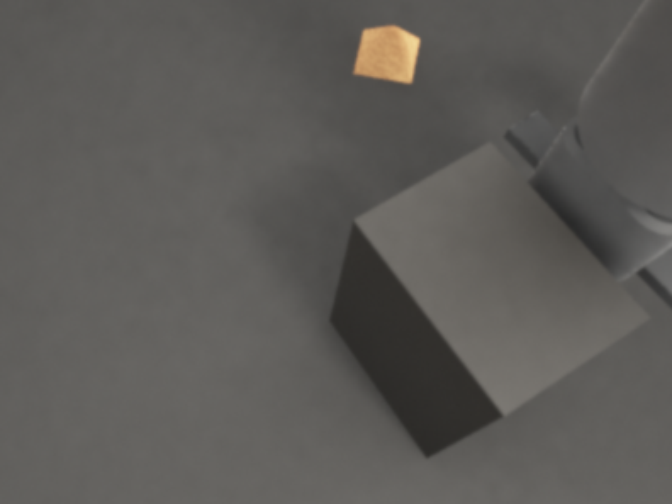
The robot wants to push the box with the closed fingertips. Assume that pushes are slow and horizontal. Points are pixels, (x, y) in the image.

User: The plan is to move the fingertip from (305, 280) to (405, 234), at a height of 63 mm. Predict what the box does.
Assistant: It slides, and turns clockwise by about 30° (seen from above).
